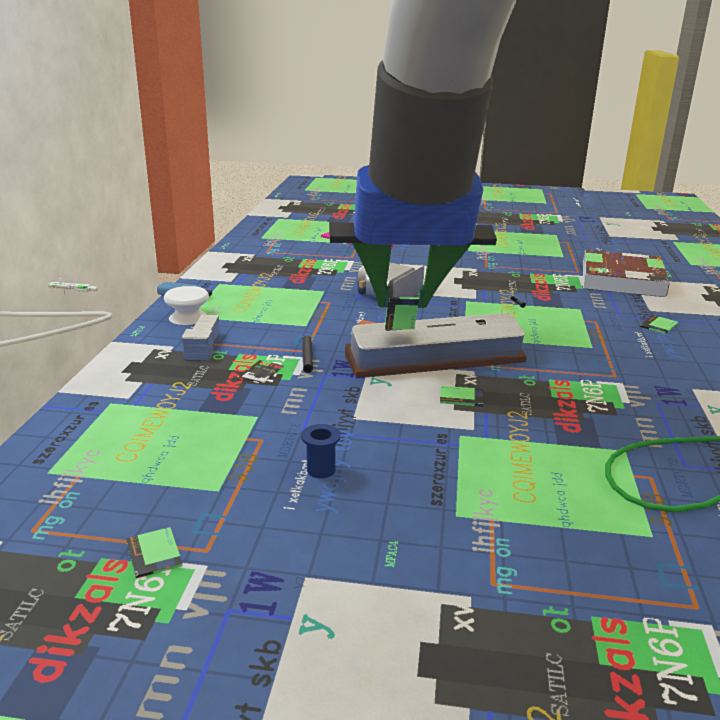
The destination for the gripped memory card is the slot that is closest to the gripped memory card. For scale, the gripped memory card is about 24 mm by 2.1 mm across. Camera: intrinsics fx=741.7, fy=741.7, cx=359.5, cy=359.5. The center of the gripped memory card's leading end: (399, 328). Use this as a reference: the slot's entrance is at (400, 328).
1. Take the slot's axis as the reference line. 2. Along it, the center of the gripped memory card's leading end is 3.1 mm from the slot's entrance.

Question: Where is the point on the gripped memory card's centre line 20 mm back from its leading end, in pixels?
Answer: (402, 309)
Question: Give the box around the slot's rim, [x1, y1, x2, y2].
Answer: [385, 326, 415, 331]
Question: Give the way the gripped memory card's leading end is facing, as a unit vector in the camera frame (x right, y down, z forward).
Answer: [-0.07, 0.72, 0.69]
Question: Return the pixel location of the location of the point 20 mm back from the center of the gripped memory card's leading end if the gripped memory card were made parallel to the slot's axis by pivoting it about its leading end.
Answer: (401, 307)
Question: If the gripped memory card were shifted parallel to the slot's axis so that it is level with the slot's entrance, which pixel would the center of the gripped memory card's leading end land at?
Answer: (399, 332)
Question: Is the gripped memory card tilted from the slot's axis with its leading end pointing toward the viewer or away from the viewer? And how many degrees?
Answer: Away, 8°
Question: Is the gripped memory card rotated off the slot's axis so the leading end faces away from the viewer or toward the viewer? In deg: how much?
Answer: Away, 8°
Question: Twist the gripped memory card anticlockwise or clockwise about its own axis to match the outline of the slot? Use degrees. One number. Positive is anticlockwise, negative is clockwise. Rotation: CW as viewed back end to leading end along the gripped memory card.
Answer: 9
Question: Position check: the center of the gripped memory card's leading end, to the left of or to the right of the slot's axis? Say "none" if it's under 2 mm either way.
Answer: none
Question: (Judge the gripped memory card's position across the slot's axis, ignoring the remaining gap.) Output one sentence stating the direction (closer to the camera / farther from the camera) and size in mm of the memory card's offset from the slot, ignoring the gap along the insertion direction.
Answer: The memory card is 5.0 mm closer to the camera.
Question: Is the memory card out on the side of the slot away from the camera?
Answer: No
